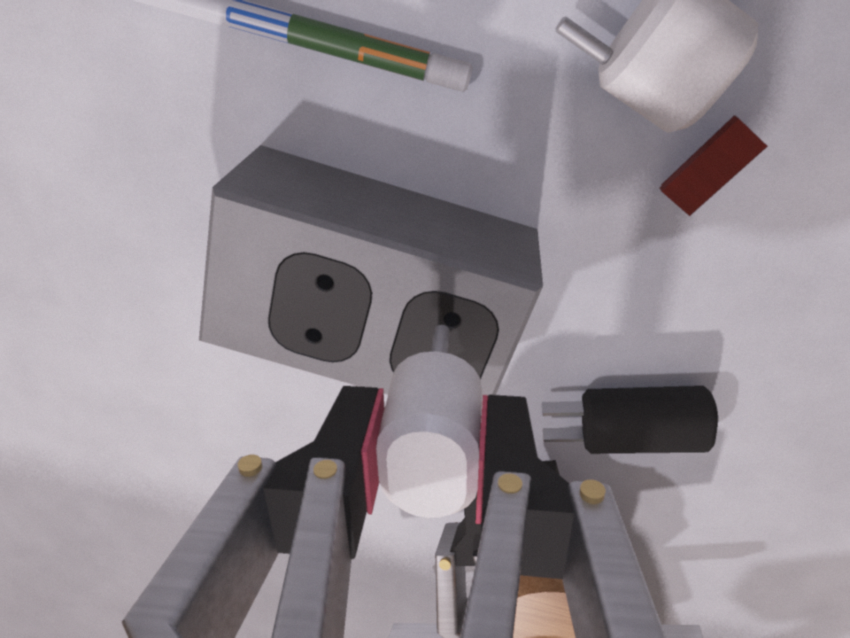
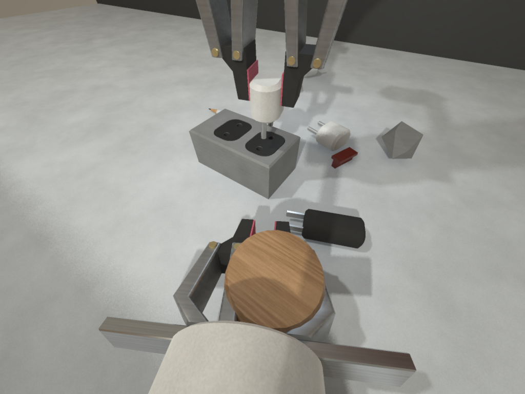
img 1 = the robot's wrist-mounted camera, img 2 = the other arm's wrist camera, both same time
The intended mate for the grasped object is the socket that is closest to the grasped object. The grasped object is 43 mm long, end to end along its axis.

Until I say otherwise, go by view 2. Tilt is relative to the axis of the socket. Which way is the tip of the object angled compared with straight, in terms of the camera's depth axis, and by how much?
Away from the camera, 2°
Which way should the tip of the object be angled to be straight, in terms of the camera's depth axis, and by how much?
Toward the camera, 2°
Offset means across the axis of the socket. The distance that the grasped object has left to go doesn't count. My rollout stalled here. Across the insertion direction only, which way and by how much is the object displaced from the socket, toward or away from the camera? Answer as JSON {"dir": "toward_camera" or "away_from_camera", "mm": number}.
{"dir": "away_from_camera", "mm": 2}
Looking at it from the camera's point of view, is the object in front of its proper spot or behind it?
behind
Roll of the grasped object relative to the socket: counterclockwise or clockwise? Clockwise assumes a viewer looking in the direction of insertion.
counterclockwise
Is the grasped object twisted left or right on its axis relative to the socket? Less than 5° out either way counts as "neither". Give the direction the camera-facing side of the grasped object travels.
right
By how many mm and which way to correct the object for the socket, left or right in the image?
1 mm left
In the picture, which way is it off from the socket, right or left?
right
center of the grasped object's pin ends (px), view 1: (442, 358)
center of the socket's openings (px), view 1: (442, 346)
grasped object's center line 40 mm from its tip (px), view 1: (428, 465)
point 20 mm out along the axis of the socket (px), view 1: (436, 388)
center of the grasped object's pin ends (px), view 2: (267, 131)
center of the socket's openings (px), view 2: (265, 142)
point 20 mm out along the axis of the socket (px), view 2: (265, 122)
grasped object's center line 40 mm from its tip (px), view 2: (268, 82)
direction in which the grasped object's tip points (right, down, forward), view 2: [0.00, 0.61, 0.79]
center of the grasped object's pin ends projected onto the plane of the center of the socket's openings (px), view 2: (267, 141)
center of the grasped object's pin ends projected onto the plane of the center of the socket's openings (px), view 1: (445, 338)
